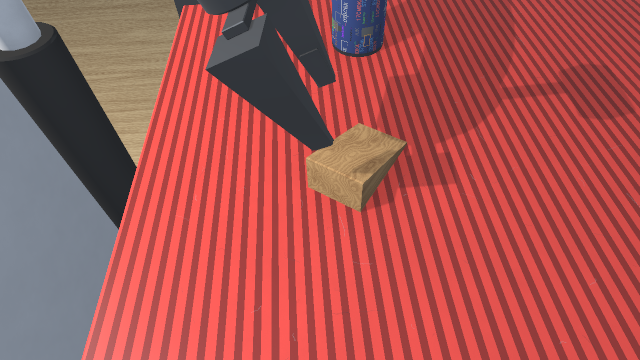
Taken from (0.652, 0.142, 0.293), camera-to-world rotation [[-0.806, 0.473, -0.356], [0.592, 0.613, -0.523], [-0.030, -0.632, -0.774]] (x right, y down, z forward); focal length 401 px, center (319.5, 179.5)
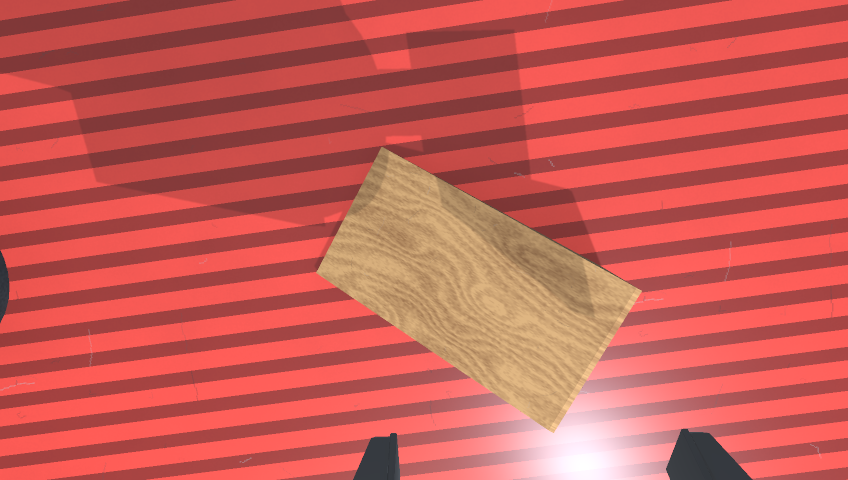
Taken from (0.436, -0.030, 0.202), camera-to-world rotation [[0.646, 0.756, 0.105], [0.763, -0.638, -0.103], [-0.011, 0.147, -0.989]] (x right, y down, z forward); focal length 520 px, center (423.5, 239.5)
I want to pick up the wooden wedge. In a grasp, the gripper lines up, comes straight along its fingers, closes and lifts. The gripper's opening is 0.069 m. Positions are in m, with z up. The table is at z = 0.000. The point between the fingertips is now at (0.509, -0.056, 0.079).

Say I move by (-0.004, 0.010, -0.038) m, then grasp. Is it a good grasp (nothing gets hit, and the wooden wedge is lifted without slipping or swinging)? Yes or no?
No

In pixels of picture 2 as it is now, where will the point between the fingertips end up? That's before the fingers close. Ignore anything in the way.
(526, 359)

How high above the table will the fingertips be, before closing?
0.041 m

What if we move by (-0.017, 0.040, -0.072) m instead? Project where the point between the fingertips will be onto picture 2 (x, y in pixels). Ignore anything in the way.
(552, 252)

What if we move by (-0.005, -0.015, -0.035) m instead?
(467, 407)

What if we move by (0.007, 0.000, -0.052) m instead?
(518, 384)
